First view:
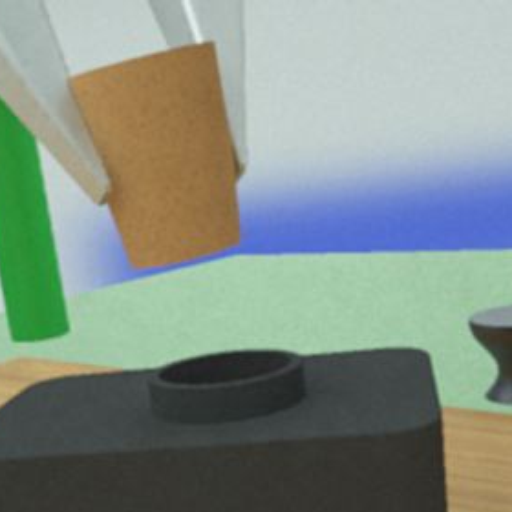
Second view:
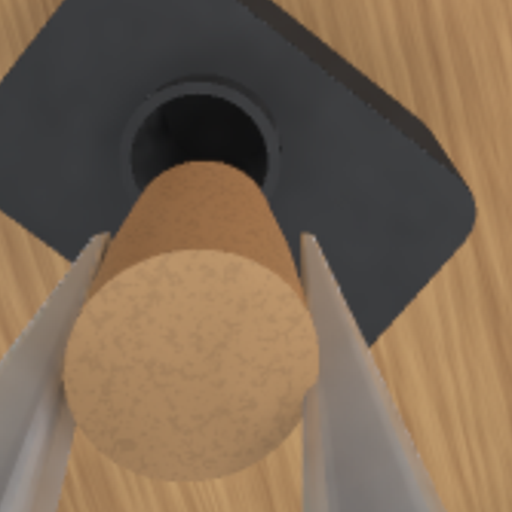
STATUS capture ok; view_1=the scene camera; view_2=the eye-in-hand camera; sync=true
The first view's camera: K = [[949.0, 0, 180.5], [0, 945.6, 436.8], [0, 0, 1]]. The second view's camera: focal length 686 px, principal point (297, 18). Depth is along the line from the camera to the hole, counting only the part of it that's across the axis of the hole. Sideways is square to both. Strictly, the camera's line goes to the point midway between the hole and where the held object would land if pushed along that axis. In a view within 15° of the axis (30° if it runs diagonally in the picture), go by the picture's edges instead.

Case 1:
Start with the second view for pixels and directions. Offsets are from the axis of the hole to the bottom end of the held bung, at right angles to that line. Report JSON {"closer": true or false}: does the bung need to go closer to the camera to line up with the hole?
{"closer": true}

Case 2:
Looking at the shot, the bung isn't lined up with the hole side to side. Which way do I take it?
Left

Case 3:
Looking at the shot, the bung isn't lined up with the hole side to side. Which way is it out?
Right

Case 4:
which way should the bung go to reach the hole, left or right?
left

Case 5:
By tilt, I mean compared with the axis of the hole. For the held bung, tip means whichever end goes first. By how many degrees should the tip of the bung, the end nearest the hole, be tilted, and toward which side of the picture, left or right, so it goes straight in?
6° to the right

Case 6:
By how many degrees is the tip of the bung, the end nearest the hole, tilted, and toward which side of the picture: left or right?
6° to the left
